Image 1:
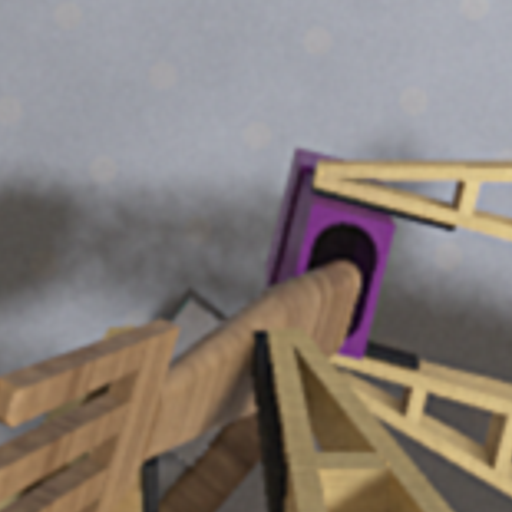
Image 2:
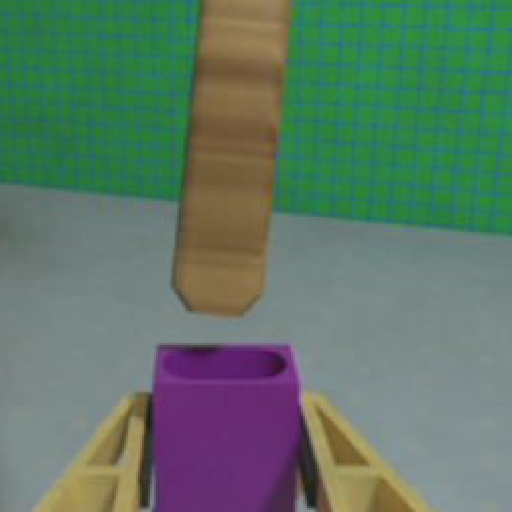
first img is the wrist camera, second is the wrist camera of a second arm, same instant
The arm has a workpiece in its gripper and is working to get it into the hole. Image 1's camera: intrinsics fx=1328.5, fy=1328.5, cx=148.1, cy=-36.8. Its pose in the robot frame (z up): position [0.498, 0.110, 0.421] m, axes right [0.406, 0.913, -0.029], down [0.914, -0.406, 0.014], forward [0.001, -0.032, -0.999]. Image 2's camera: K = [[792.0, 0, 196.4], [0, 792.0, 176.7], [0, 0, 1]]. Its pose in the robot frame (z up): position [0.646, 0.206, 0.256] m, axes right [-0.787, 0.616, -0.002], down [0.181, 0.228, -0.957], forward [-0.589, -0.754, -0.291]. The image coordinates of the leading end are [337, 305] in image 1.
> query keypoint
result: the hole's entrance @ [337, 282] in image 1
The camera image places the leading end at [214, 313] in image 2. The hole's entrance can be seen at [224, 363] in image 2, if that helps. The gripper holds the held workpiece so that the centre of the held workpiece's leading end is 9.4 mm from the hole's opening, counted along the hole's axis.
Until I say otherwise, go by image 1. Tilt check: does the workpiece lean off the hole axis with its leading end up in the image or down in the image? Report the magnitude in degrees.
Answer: down, 9°
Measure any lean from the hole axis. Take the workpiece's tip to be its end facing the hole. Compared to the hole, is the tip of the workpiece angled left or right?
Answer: Right.
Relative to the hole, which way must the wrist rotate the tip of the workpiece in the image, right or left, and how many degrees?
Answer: Left, 12 degrees
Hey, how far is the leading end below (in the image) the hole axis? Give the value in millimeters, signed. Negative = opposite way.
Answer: 1.8
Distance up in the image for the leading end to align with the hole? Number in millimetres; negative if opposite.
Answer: 1.8
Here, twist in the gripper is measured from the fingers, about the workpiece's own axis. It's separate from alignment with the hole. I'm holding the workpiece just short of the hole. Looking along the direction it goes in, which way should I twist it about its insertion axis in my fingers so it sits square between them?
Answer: Counterclockwise
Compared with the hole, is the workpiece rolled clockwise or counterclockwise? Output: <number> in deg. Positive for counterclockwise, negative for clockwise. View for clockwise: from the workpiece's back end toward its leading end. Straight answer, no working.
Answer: -2
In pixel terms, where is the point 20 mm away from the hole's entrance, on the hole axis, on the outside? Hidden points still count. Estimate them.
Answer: [345, 311]
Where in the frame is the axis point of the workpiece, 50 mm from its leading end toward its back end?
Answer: [281, 338]
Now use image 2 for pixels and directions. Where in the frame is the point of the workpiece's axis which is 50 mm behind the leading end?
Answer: [241, 30]
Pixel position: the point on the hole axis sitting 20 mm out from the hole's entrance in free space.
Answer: [225, 257]
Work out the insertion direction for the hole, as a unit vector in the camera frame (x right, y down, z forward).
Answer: [0.00, 0.97, 0.24]
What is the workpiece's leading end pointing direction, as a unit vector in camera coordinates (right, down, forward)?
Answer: [-0.10, 1.00, 0.00]
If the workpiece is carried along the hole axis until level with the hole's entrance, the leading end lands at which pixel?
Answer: [214, 362]
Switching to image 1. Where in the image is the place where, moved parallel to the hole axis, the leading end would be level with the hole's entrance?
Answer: [333, 292]
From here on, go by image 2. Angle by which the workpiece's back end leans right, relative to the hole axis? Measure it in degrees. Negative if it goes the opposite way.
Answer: 5
